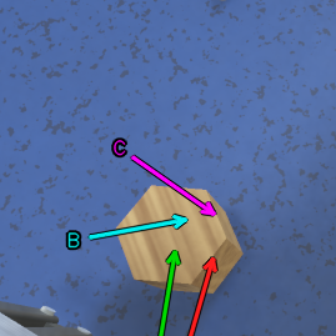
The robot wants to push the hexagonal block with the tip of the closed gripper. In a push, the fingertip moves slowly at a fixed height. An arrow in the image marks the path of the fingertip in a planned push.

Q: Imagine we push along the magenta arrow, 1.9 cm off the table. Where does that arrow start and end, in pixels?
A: From (133, 157) to (213, 213)

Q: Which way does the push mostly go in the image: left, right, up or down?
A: right

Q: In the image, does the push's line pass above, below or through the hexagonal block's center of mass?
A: Above it

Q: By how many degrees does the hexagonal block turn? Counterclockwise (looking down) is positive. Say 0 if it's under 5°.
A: -43
